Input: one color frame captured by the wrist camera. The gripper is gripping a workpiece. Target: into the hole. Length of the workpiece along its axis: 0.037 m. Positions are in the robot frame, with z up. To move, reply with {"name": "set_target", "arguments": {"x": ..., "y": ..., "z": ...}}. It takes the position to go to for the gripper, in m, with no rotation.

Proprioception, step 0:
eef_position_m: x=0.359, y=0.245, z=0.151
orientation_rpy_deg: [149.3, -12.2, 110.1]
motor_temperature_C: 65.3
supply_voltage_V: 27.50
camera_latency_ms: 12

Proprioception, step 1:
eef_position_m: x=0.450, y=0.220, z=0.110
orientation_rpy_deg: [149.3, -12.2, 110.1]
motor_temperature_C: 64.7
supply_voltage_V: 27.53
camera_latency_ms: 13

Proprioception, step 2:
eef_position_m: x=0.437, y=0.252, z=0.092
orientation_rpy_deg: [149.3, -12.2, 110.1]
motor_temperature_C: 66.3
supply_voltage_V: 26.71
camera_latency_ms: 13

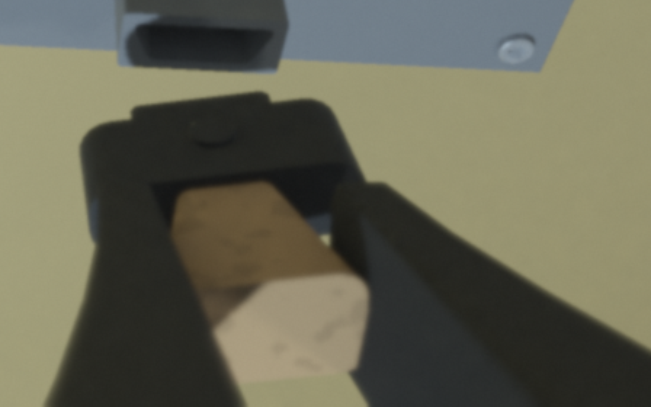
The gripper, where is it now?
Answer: x=0.437, y=0.252, z=0.092

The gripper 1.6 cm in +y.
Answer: {"name": "set_target", "arguments": {"x": 0.437, "y": 0.268, "z": 0.092}}
